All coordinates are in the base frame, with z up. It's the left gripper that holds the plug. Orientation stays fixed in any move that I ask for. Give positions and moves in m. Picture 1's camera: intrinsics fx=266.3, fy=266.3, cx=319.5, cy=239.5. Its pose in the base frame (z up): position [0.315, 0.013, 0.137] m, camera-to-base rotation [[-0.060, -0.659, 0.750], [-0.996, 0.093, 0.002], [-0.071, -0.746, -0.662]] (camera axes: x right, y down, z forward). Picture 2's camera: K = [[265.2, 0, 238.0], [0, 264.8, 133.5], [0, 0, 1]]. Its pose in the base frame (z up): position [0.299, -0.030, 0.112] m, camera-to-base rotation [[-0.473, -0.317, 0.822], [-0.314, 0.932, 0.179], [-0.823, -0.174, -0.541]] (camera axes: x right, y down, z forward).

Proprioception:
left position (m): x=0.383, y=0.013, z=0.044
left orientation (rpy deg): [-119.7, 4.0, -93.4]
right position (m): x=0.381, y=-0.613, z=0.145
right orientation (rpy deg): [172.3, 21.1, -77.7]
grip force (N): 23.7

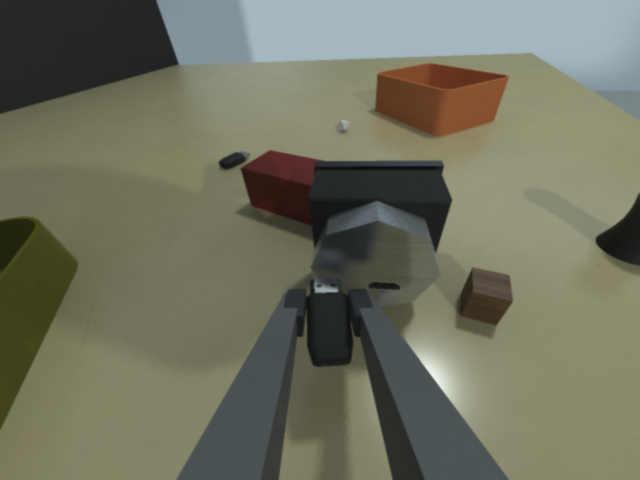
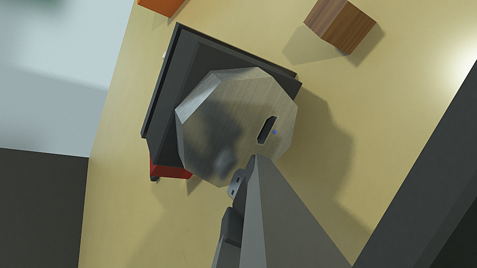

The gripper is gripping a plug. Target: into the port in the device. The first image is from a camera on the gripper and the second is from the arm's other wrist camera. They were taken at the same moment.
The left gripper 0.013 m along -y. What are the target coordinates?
x=0.383, y=0.000, z=0.044
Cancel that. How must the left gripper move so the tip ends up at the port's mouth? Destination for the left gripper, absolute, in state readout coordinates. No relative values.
x=0.382, y=-0.014, z=0.038
